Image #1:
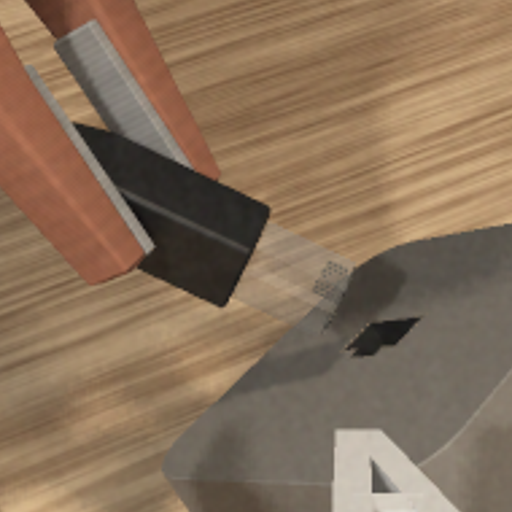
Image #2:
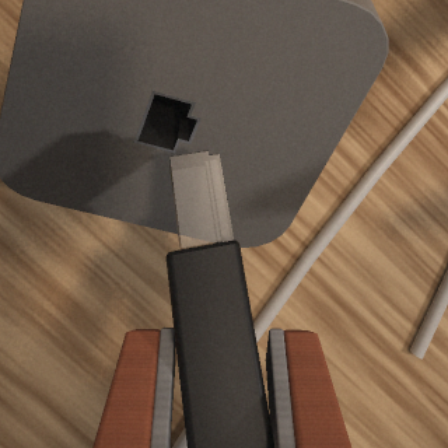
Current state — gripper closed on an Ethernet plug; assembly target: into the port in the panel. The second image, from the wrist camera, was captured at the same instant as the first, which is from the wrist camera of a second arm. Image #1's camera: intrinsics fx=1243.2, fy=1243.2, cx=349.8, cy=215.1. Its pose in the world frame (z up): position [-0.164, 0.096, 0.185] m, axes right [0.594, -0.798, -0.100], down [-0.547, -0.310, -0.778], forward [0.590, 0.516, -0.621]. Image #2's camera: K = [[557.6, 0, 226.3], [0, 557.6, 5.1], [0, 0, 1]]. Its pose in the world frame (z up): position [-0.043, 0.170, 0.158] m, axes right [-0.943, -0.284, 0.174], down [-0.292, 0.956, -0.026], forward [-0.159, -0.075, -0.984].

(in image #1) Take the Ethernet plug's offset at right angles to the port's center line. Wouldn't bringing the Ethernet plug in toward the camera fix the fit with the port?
No
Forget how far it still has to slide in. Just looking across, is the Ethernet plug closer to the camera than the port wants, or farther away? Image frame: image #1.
closer
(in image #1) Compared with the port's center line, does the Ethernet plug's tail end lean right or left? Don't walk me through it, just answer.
Left
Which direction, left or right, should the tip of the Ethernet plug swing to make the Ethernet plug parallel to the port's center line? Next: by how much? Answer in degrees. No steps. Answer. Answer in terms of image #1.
33° left
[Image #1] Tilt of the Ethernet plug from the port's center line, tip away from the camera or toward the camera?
Toward
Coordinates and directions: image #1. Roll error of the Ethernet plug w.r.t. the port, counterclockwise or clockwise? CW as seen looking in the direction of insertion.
Counterclockwise
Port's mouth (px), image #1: [382, 334]
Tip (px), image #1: [337, 300]
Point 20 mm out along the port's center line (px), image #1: [318, 230]
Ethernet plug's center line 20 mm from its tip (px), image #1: [219, 244]
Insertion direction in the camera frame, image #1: [0.50, 0.83, 0.26]
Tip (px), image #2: [188, 160]
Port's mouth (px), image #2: [164, 122]
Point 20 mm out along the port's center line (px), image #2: [152, 203]
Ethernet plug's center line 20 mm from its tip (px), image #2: [205, 282]
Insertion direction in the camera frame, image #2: [0.00, -0.47, 0.88]
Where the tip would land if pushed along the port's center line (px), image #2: [191, 124]
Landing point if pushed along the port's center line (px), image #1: [370, 353]
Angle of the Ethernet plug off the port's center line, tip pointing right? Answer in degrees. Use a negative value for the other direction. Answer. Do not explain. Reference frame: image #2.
-14
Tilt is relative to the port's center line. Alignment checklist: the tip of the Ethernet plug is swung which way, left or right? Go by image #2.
left
